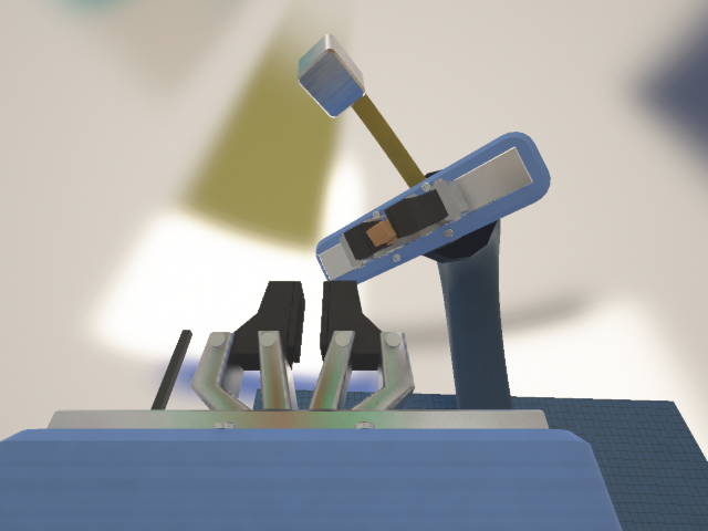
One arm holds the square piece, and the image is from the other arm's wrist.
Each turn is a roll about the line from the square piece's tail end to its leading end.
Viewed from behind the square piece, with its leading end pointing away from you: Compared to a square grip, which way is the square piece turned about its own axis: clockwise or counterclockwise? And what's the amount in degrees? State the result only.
7° clockwise
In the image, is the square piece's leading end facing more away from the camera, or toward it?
toward
